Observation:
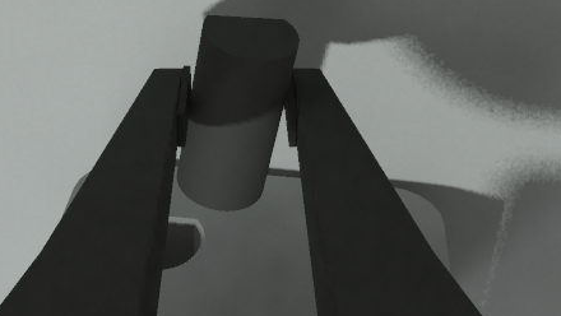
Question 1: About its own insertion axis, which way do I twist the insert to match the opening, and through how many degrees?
Clockwise, through 15.3 degrees.

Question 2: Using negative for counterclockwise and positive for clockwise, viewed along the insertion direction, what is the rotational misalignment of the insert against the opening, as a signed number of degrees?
-15.3°

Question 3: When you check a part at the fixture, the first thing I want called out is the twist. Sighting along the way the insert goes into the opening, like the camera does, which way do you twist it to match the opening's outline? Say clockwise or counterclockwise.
clockwise

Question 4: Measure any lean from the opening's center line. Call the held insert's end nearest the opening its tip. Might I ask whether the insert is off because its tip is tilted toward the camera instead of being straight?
No

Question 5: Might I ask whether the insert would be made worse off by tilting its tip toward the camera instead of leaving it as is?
No

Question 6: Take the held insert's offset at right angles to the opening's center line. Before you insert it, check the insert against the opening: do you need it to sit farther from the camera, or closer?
Farther

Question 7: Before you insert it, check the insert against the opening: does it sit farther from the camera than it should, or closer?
Closer

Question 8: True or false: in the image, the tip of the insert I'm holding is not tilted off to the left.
False

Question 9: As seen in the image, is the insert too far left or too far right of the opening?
Too far right

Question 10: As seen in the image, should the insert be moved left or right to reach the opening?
Left
